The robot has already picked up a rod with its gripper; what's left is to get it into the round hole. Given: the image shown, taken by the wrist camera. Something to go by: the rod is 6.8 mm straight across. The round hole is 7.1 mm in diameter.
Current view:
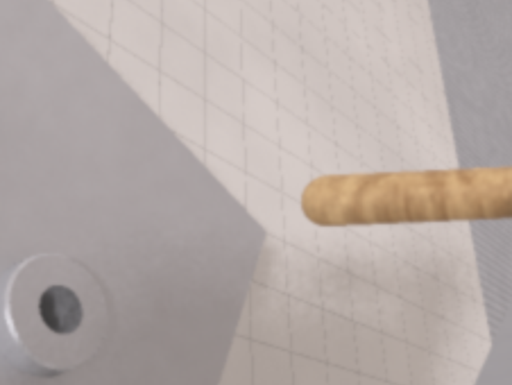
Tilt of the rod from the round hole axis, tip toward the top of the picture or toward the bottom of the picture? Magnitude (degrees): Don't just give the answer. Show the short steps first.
Tip at (303, 201)
20 mm back along its center line: (452, 195)
If it were straight, that would be at (437, 147)
The difference has a component of 50.5 px toward the bottom of the picture
At about 7.65 px/mm, that's 50.5 / 7.65 = 6.6 mm
Its back end leans asin(6.6 / 20) = 19° that way, so its tip points toward the top of the picture
=> up, 19 deg
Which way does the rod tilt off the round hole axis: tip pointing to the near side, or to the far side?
near side
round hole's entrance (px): (61, 309)
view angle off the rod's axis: 69 deg
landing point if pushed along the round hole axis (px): (58, 300)
